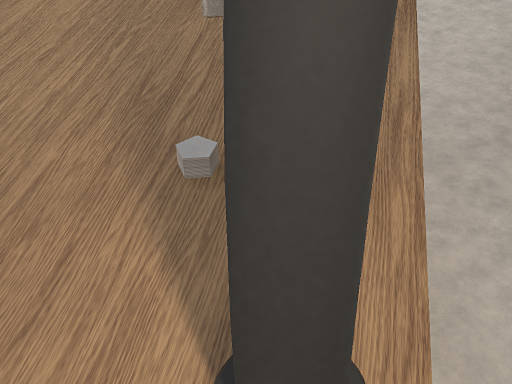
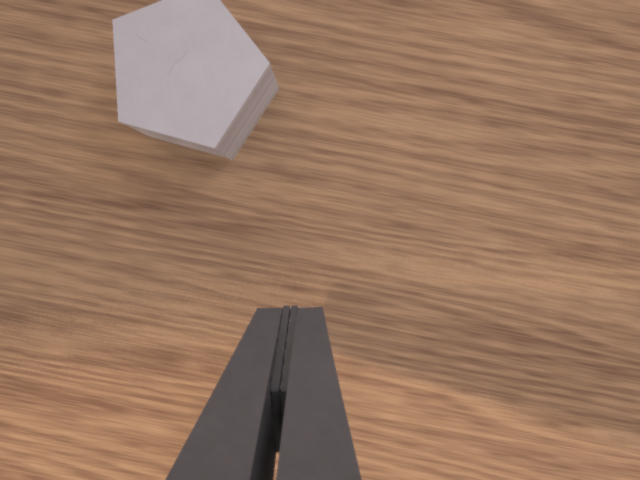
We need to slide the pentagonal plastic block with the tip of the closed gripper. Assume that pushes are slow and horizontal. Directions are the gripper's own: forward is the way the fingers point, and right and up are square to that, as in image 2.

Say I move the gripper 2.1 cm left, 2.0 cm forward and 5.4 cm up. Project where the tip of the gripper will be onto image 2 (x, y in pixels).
(202, 101)

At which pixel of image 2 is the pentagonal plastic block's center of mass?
(196, 80)

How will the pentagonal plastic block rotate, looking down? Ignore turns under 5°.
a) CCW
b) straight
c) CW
b

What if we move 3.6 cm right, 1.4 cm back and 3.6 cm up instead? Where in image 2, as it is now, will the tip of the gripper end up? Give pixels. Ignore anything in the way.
(460, 212)
